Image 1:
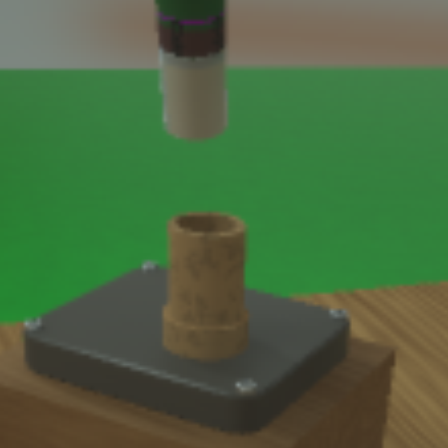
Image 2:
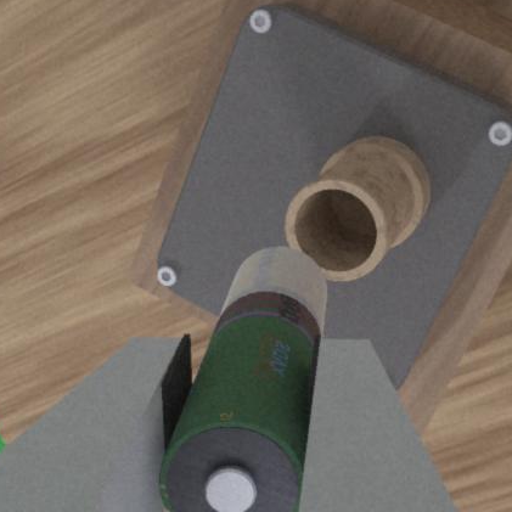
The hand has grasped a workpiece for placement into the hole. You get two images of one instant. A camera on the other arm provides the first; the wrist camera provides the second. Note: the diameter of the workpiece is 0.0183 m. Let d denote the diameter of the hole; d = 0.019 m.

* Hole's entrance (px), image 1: (207, 223)
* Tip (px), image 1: (195, 125)
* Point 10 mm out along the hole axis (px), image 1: (208, 189)
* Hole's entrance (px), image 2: (335, 230)
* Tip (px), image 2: (280, 290)
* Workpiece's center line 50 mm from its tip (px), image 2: (247, 424)
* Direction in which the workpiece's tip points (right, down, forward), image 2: [0.01, -0.24, 0.97]
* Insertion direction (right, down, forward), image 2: [0.27, -0.21, 0.94]
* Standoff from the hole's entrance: 27.0 mm
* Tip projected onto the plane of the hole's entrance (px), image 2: (322, 248)
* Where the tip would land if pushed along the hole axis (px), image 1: (194, 219)
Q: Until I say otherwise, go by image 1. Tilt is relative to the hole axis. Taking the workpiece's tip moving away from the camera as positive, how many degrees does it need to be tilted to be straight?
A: -14.7°
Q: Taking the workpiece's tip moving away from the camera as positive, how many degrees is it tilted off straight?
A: 14.7°
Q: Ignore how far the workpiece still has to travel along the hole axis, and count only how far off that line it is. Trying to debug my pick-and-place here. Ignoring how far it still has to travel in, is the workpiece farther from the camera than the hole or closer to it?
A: Farther
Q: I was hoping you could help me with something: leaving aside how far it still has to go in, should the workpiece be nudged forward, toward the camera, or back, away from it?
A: forward
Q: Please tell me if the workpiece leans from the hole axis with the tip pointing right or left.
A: Right
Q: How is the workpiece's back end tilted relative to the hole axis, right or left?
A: Left
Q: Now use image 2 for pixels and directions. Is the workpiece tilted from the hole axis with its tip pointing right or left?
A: Left
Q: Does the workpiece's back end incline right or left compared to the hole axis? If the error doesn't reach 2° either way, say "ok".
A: Right
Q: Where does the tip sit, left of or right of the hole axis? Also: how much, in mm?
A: Left, 2.9 mm
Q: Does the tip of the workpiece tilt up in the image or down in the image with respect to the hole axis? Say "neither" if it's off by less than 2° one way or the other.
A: neither
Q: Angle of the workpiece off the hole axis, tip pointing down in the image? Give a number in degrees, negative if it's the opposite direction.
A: -0.9
